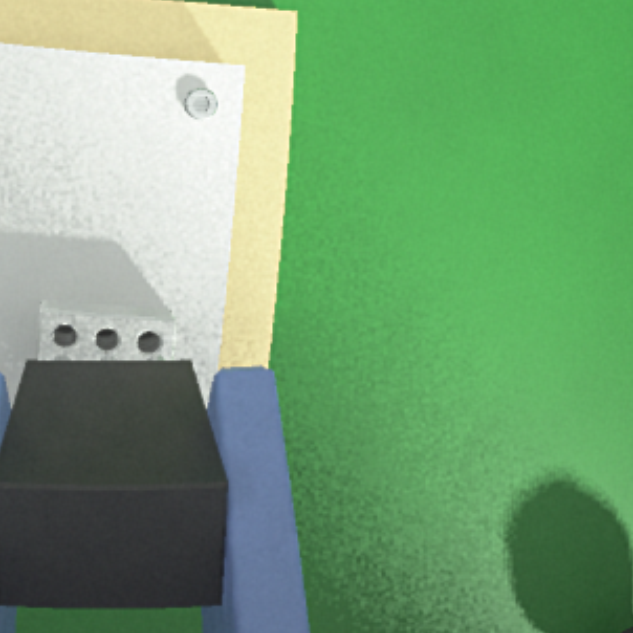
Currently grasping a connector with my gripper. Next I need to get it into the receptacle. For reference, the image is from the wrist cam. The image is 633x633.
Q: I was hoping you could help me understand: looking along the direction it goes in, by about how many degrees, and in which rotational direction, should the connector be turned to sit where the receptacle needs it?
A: 5° clockwise
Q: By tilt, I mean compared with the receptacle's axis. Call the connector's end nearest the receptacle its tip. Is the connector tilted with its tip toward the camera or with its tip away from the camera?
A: It's tilted 3° with its tip toward the camera.
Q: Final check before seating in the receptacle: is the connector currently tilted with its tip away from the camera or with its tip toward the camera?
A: It is tilted with its tip 3° toward the camera.
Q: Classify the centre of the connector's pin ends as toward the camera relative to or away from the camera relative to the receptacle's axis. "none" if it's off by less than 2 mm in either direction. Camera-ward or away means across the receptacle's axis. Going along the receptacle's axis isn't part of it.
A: none
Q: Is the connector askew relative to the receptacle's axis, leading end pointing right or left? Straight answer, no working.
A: Right
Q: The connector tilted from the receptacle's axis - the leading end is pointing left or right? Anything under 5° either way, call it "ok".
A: ok
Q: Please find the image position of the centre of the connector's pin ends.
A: (108, 384)
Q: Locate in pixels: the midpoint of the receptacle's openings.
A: (105, 359)
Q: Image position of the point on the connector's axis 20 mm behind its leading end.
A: (108, 462)
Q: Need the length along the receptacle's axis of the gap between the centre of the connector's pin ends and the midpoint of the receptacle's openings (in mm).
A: 10
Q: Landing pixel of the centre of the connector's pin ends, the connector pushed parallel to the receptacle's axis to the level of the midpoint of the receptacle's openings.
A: (105, 359)
